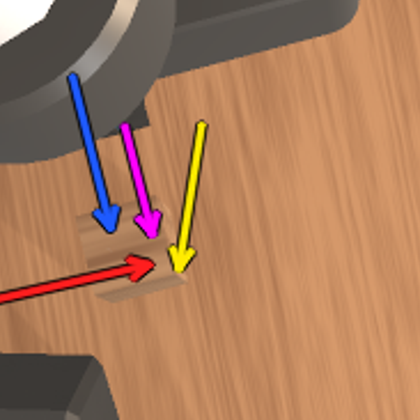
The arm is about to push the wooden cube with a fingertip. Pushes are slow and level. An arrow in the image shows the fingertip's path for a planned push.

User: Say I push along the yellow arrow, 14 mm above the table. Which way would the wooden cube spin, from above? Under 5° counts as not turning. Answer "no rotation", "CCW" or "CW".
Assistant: CW

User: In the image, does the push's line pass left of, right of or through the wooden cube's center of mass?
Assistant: Right of it

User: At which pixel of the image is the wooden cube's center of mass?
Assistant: [133, 250]

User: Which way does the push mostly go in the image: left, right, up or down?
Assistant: down

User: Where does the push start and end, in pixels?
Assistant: From [201, 124] to [179, 268]
